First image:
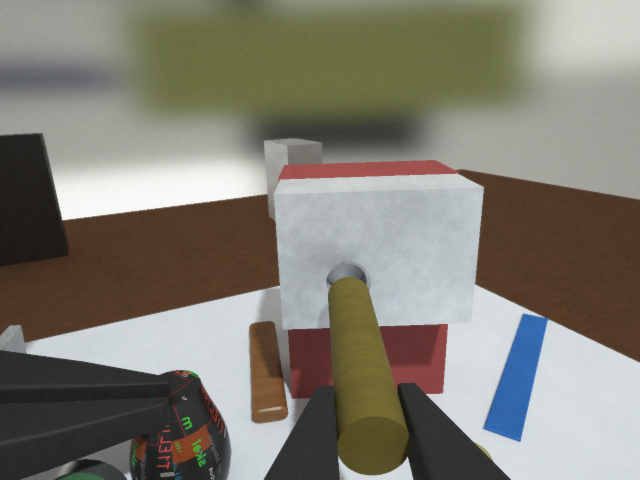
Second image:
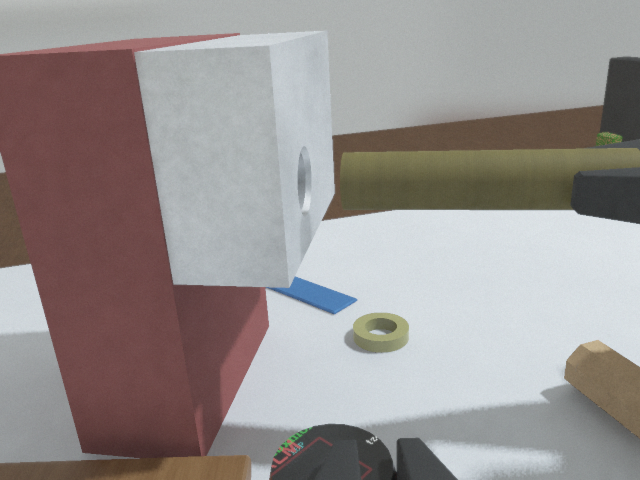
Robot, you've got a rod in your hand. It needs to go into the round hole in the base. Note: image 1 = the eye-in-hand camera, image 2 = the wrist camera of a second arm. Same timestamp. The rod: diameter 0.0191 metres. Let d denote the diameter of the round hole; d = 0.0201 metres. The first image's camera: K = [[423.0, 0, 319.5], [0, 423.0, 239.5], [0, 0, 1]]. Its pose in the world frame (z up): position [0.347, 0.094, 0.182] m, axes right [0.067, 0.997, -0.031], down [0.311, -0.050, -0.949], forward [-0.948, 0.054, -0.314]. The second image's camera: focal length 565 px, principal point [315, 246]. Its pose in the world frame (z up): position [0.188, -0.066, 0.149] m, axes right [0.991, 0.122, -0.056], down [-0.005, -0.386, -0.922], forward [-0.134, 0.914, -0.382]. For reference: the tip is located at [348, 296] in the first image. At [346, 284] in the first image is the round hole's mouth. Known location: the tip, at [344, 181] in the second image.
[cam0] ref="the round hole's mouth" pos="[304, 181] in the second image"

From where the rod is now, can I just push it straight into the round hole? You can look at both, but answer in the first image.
Yes. It's lined up and straight, so push it straight in.
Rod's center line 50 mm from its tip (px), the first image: [359, 359]
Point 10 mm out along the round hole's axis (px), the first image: [348, 292]
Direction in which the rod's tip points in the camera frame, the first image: [-0.01, -0.31, 0.95]
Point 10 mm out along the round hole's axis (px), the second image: [334, 181]
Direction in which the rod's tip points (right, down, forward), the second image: [-0.98, -0.02, 0.19]
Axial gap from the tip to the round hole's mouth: 13.4 mm
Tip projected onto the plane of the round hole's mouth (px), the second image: [304, 181]
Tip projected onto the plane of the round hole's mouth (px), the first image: [346, 283]
